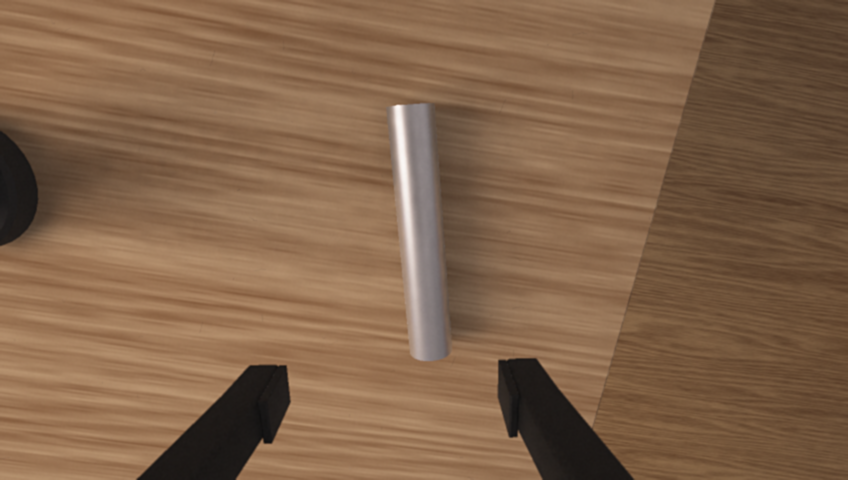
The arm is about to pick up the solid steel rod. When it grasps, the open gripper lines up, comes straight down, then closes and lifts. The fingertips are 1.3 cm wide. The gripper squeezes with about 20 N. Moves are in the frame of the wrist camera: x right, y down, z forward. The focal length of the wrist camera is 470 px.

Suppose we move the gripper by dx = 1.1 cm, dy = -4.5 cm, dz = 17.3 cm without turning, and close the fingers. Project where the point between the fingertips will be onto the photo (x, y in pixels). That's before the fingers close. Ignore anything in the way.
(427, 237)

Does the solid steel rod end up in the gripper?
Yes.

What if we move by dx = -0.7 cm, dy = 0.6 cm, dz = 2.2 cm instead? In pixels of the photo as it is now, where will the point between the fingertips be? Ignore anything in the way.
(376, 377)

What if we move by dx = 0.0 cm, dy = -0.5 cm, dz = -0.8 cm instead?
(391, 370)

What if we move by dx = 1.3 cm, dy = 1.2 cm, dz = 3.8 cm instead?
(434, 381)

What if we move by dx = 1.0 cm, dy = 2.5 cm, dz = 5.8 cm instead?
(425, 399)

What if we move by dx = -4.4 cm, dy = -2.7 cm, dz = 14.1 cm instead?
(336, 266)

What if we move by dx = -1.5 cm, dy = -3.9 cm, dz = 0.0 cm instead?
(345, 253)

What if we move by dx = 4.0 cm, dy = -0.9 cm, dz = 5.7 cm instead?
(494, 319)

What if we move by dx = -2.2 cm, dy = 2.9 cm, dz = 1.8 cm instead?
(334, 447)
